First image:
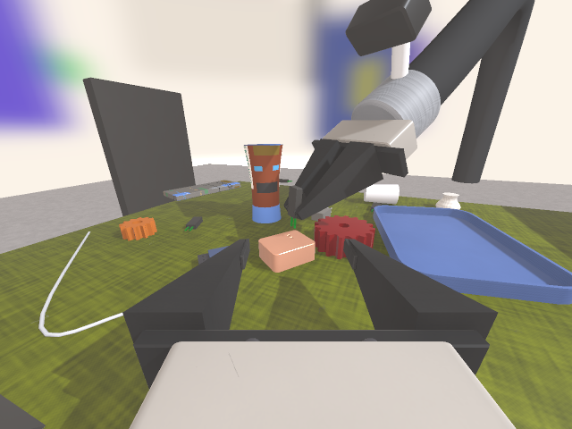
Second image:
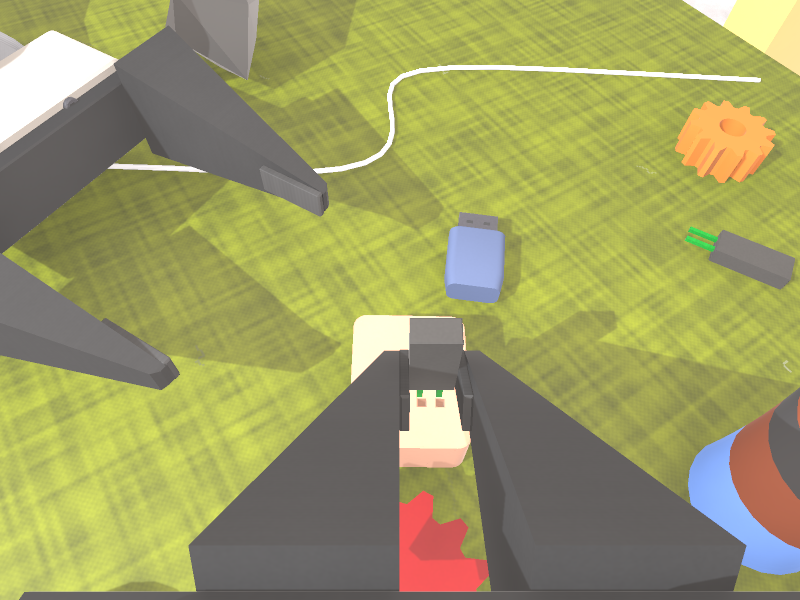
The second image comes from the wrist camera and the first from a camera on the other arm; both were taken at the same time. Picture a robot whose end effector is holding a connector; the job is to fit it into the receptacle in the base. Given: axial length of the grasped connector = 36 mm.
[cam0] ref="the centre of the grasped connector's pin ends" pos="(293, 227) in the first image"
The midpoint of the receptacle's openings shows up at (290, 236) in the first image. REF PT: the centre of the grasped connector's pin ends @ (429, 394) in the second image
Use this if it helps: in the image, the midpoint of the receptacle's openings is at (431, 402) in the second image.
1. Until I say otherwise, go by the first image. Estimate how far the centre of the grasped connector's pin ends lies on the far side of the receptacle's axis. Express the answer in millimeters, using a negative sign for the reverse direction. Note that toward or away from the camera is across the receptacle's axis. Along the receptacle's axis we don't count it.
-0.2
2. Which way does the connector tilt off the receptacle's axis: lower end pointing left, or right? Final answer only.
Left
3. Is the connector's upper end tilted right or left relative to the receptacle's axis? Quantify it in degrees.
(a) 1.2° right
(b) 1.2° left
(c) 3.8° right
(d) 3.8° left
c
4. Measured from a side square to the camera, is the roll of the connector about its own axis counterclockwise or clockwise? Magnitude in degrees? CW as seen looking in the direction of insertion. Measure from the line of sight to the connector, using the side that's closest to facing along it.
Can't tell exactly from this view: probably between 17.0° clockwise and 46.0° counterclockwise. A closer look or another angle would help.
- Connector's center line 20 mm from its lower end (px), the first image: (294, 205)
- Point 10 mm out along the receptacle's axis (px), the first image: (290, 226)
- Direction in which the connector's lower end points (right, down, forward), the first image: [-0.05, 0.93, 0.37]
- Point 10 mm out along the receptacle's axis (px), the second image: (434, 386)
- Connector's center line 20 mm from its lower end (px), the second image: (432, 362)
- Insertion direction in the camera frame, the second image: [-0.04, 0.55, 0.83]
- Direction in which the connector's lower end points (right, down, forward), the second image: [0.00, 0.51, 0.86]
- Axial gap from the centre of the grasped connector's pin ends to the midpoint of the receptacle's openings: 9.4 mm
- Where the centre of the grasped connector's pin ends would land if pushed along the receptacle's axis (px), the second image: (426, 408)
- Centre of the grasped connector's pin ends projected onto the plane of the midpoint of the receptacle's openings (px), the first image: (292, 236)
